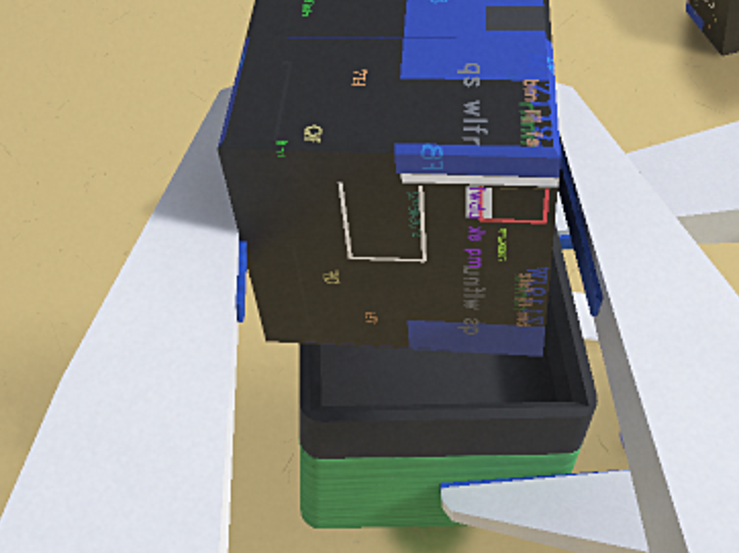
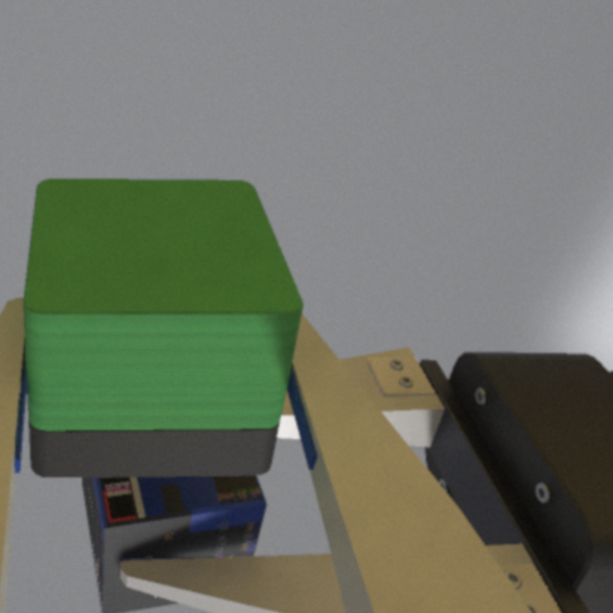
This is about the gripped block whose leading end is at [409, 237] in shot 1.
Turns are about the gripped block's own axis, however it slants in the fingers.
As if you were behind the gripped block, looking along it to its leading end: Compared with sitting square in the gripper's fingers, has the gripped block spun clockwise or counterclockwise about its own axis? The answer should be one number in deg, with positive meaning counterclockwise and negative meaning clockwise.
-8
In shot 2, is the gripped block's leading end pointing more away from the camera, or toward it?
toward
